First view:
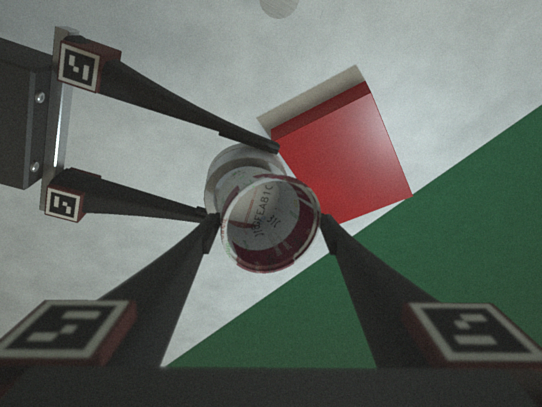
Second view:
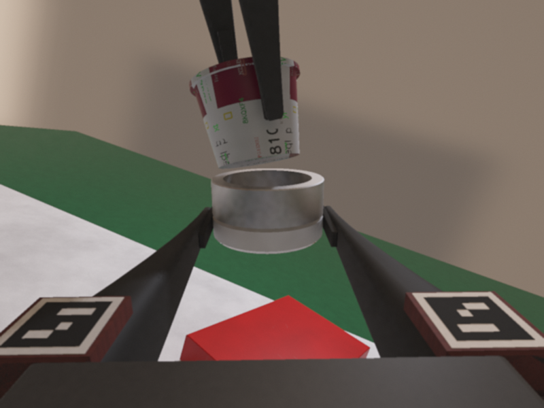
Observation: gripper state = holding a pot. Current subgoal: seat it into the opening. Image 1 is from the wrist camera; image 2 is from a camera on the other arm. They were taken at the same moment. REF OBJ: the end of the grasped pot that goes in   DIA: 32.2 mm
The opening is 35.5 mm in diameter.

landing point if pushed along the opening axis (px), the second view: (259, 177)
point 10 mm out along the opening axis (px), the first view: (249, 208)
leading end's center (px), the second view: (259, 161)
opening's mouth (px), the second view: (267, 177)
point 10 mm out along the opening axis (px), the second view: (267, 152)

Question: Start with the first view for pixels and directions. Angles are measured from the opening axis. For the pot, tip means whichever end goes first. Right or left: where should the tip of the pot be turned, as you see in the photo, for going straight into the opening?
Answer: right

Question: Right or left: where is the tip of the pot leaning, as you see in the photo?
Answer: left
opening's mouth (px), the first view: (248, 199)
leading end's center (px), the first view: (249, 199)
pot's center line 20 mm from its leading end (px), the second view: (250, 110)

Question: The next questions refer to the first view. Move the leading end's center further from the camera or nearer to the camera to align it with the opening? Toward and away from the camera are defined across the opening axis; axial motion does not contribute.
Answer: further

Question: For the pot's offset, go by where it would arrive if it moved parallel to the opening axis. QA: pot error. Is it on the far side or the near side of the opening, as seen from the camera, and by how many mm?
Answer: Near side, 3.2 mm
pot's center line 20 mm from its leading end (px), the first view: (263, 215)
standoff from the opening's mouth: 6.6 mm
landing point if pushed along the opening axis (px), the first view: (249, 193)

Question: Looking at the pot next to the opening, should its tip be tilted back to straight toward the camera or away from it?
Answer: Its tip should be tilted back toward the camera.

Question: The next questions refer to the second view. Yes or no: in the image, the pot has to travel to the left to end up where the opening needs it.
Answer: No
